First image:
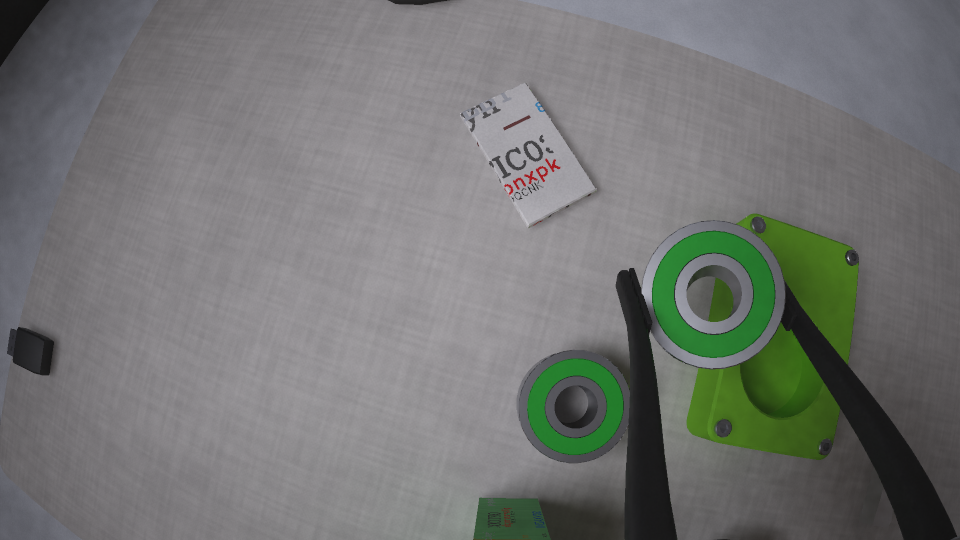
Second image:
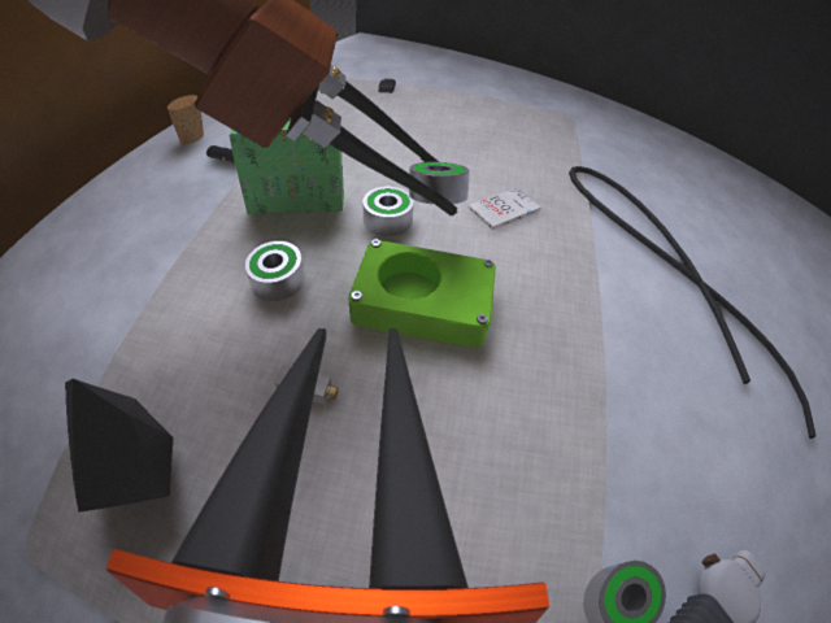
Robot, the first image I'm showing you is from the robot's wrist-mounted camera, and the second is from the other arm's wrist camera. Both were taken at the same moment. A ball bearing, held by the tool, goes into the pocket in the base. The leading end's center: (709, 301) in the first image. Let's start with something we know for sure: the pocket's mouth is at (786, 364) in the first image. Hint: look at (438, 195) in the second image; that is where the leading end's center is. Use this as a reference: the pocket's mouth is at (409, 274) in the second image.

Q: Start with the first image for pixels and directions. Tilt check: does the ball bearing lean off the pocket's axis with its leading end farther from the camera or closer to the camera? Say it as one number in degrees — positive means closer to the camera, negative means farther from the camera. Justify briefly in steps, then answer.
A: Leading end at (709, 301)
10 mm back along its center line: (711, 297)
If it were straight, that would be at (723, 296)
The difference has a component of 10.6 px closer to the camera
At about 3.19 px/mm, that's 10.6 / 3.19 = 3.3 mm
Its rear end leans asin(3.3 / 10) = 19° that way, so its leading end points farther from the camera
So: -19
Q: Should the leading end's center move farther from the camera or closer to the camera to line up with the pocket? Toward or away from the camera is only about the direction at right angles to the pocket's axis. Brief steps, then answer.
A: The first image: leading end at (709, 301), pocket at (786, 364)
The second image: leading end at (438, 195), pocket at (409, 274)
Let g be the gap along the axis, d the offset away from the first image's camera, and s the offset downward in the first image
s ≈ -24.5 mm
In the first image it looks -22.7 mm out along the axis: 0.54 g + 0.84 d + 0.1 s = -22.7
In the second image it looks 53.8 mm out along the axis: 0.68 g - 0.71 d - 0.16 s = 53.8
Solving: g = 28.8 mm, d = -42.6 mm
So: Farther
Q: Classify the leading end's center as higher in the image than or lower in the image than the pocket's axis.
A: Higher
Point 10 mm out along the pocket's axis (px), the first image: (801, 363)
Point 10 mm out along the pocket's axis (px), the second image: (410, 263)
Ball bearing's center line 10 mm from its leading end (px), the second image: (439, 181)
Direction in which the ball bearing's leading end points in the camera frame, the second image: [-0.02, 0.84, 0.55]
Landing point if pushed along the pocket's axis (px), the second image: (434, 228)
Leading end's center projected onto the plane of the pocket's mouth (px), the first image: (676, 312)
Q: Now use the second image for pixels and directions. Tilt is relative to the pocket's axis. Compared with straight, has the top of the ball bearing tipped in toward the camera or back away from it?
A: It has tipped 19 degrees back away from the camera.
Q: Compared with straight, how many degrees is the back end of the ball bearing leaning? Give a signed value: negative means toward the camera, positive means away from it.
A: +19°
